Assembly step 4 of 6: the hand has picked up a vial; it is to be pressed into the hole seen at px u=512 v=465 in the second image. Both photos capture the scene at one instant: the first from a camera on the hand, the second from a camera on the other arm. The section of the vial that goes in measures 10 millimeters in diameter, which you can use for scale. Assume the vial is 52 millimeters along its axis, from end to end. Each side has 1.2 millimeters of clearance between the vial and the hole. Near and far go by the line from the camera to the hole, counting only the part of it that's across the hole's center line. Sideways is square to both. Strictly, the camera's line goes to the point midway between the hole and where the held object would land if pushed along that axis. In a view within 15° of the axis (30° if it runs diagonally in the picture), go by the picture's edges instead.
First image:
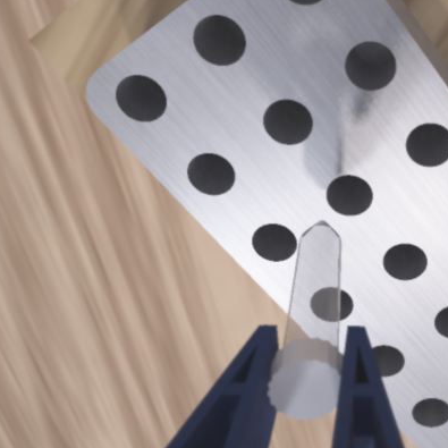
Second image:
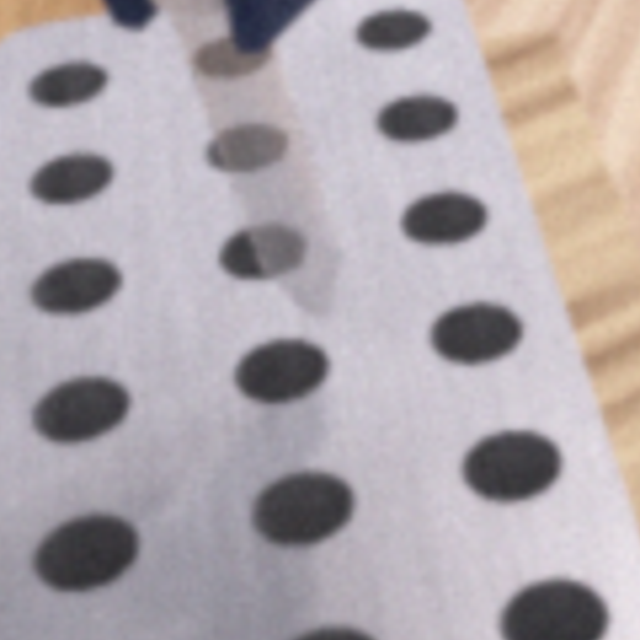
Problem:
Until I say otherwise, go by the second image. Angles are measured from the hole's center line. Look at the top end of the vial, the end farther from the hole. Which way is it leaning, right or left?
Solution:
Left
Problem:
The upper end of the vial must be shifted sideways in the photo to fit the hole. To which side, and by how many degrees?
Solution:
Right, 5.6°
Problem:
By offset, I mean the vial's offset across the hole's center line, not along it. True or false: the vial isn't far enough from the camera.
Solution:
False
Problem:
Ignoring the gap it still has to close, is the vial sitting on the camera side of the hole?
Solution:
No
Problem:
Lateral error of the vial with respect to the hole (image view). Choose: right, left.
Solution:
Left
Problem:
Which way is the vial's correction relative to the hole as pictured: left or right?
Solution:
Right
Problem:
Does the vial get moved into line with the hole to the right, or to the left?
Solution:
right
